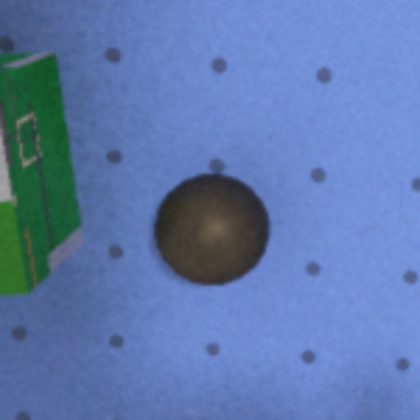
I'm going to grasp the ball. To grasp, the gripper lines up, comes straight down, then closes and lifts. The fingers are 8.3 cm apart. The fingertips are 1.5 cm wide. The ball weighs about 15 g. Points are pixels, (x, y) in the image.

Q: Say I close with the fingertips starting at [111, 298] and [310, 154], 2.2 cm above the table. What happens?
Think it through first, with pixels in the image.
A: Way in: clear.
The fingers overlap it by 1.5 cm from their tips.
Width at the pads: 3.5 cm
Once gripped, the pads press on it about 10° from head-on.
Weight: about 15 g
Center of mass: [213, 229], 0.2 cm horizontally from the middle of where it's gripped
The pads can hold that.
Answer: It's held firmly, and lifts cleanly.
